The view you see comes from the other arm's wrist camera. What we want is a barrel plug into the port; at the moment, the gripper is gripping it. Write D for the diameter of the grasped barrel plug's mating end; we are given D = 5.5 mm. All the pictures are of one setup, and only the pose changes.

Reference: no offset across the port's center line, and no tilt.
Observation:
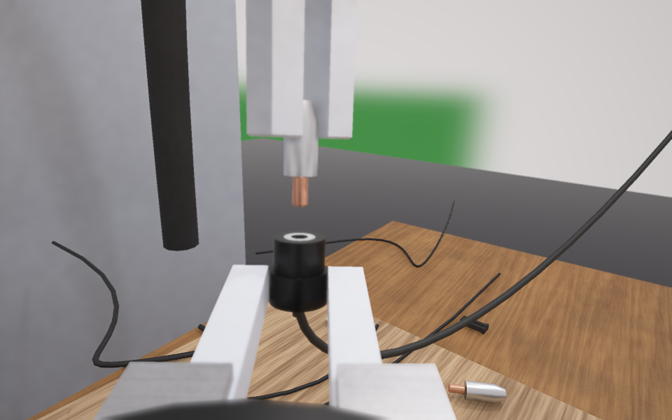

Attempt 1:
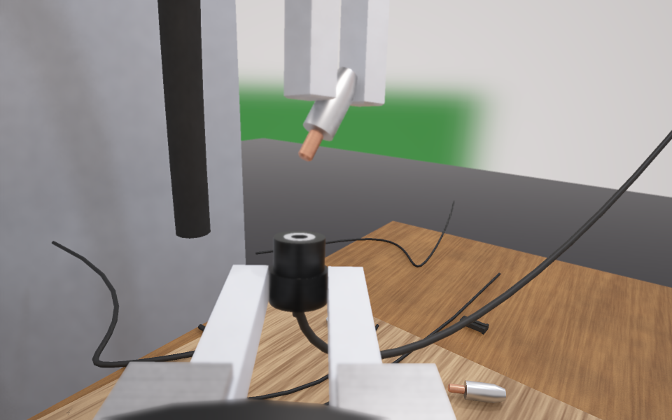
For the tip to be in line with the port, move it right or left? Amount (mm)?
Left, 1.2 mm
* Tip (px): (304, 158)
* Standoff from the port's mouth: 27.7 mm

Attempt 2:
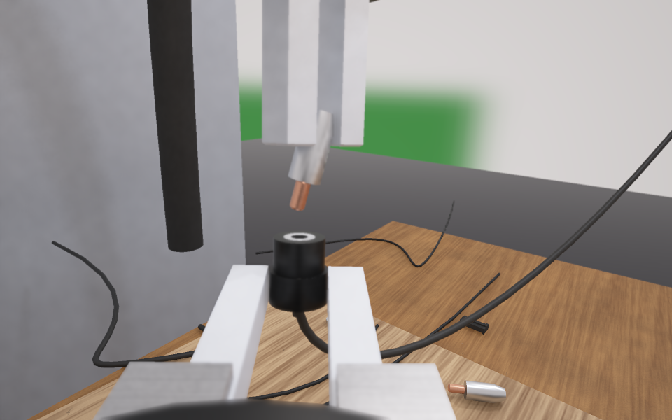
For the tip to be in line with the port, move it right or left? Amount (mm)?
Right, 1.3 mm
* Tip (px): (296, 209)
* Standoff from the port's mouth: 9.4 mm

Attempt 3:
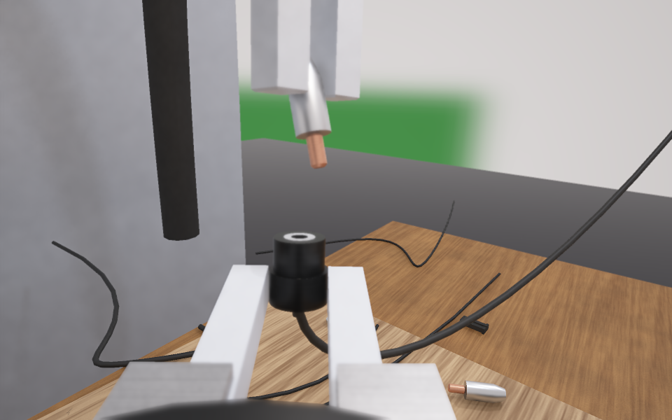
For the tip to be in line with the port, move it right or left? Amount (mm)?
Left, 6.4 mm
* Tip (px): (319, 167)
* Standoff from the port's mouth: 25.6 mm

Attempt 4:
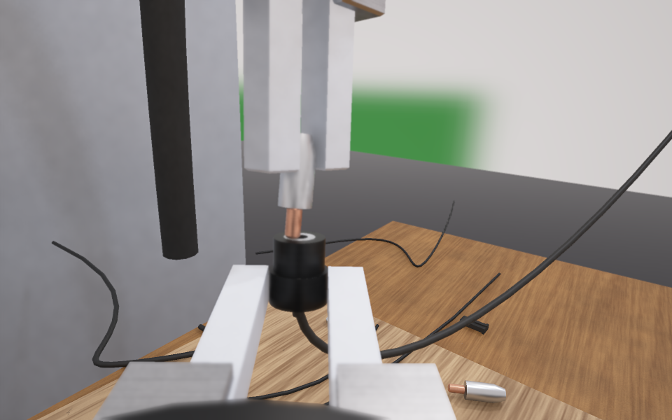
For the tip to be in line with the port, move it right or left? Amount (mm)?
Right, 2.6 mm
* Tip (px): (292, 237)
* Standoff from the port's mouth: 0.3 mm

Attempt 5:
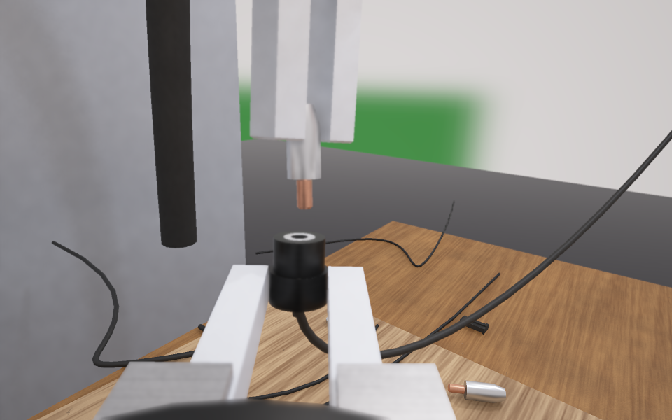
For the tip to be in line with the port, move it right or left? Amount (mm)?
Left, 1.7 mm
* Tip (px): (304, 208)
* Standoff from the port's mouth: 10.1 mm
